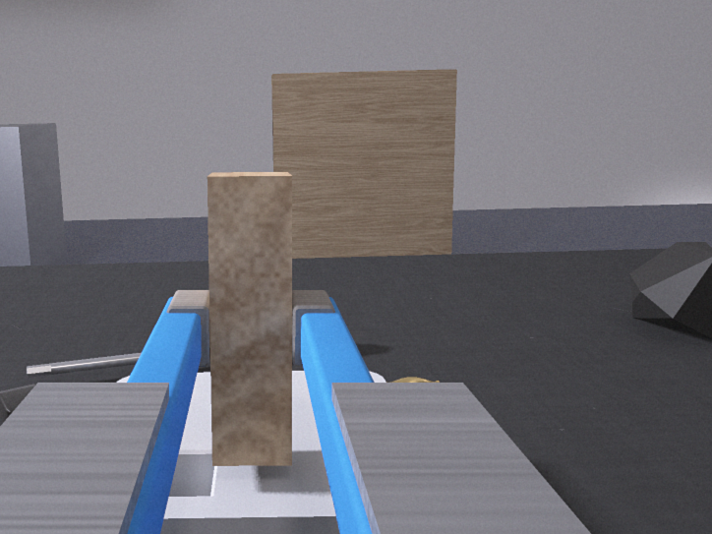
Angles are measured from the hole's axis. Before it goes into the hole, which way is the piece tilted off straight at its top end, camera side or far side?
Far side
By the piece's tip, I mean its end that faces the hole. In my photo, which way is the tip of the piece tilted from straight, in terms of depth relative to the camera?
Toward the camera
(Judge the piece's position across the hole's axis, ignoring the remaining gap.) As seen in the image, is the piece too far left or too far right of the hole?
Too far right
